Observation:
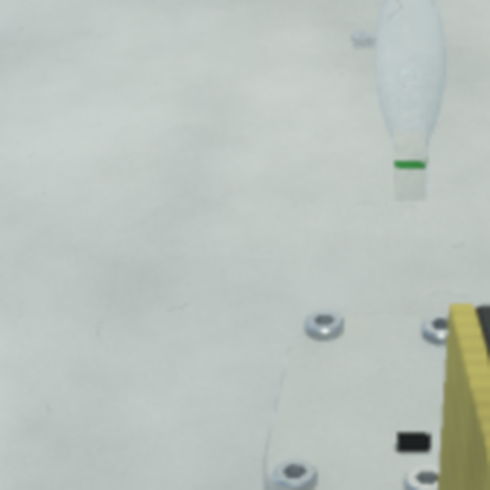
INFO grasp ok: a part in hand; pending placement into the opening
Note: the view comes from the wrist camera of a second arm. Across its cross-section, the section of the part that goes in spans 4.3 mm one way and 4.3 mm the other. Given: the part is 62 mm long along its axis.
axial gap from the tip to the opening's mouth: 40.4 mm
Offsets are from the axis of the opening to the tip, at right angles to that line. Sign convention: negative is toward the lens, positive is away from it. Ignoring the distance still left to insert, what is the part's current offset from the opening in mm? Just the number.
2.8
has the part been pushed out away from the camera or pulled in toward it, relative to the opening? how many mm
pushed out away from the camera, 2.8 mm
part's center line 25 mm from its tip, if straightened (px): (409, 26)
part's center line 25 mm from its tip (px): (409, 29)
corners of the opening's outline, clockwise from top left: (398, 431), (431, 433), (429, 453), (395, 452)
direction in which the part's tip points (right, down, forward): [0.07, 0.85, 0.52]
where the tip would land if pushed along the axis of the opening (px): (414, 430)
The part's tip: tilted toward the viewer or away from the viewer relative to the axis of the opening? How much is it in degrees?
away, 2°
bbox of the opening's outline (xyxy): [395, 431, 431, 453]
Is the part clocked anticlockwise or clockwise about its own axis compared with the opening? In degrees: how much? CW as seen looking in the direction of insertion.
Can't tell exactly from this view: probably between 25° clockwise and 14° anticlockwise. A closer look or another angle would help.
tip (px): (411, 193)
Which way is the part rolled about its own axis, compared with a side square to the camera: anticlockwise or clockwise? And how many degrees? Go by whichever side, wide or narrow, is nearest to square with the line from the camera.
Hard to tell from this view: somewhere between 30° clockwise and 9° anticlockwise. A closer look or another angle would help.
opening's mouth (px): (413, 442)
